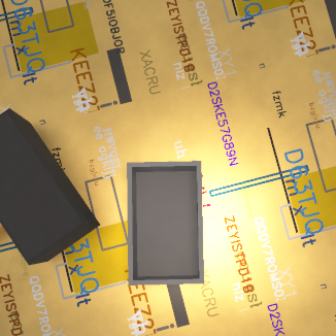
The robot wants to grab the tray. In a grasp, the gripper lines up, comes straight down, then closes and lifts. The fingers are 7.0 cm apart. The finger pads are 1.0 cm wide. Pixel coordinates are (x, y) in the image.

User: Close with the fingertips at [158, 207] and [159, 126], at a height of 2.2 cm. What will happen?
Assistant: It's held firmly, and lifts cleanly.
